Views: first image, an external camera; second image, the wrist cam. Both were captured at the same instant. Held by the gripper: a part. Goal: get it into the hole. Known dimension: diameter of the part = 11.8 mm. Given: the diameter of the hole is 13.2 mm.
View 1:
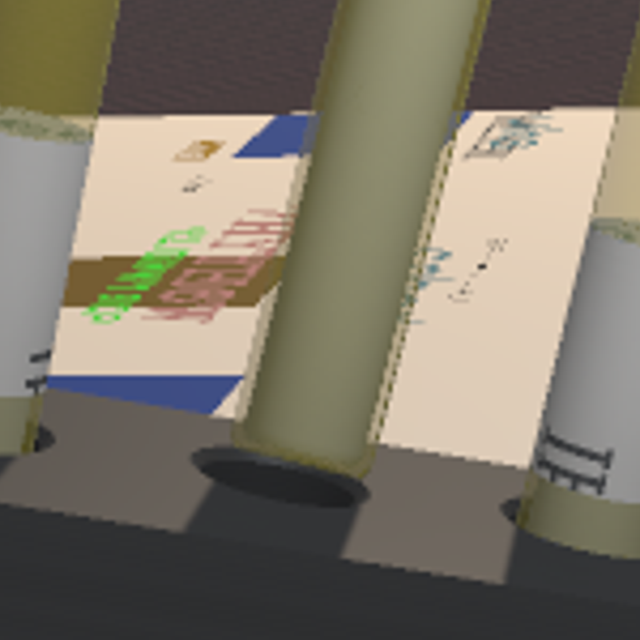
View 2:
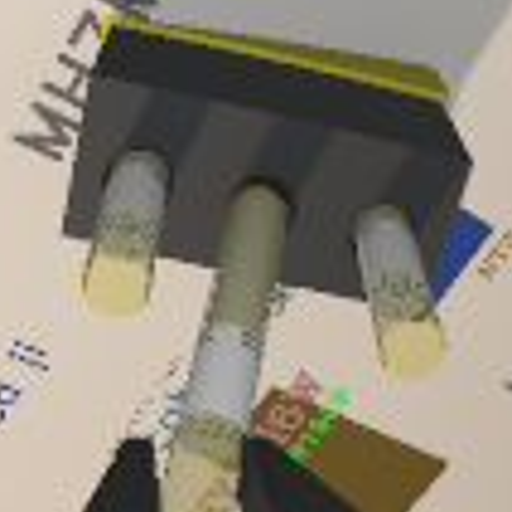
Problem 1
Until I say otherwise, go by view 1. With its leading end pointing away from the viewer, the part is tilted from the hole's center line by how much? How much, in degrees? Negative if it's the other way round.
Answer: -16
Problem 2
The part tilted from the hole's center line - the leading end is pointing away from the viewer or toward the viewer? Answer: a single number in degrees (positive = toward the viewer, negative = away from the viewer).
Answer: +16
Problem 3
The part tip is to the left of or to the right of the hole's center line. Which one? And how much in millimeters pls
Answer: right, 1.2 mm
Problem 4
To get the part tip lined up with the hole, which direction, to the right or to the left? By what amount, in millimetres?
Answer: left, 1.2 mm
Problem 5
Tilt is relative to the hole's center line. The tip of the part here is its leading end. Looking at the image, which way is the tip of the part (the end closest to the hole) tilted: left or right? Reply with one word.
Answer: left
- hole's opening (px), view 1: (280, 476)
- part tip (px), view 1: (297, 463)
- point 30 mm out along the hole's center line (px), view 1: (359, 113)
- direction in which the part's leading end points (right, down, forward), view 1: [-0.24, 0.97, 0.08]
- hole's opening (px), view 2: (262, 209)
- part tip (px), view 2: (259, 206)
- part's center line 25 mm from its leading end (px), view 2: (242, 288)
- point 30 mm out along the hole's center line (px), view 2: (265, 277)
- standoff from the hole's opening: 1.6 mm
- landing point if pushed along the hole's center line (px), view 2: (259, 203)
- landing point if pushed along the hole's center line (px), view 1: (293, 481)
